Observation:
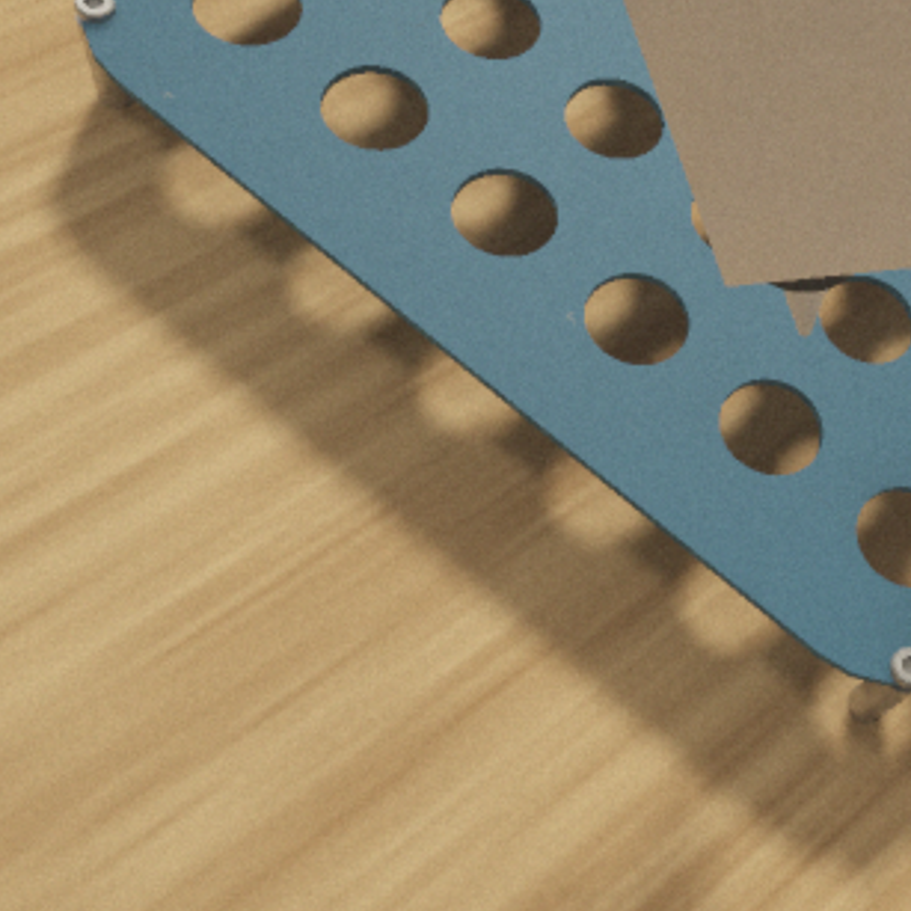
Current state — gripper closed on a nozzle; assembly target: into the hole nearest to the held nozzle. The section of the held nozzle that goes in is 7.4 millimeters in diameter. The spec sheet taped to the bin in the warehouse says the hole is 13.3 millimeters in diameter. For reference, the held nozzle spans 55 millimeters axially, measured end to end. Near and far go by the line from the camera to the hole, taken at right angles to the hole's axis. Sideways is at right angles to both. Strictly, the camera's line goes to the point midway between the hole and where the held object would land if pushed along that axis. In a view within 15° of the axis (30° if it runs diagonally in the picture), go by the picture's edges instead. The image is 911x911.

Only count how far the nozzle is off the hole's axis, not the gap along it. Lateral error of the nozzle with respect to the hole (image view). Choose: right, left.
Left
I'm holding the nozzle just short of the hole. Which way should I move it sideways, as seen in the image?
Right.
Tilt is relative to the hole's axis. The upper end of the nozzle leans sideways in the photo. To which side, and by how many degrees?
Left, 14°
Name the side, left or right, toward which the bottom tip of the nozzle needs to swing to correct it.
left
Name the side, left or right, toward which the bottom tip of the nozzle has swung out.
right
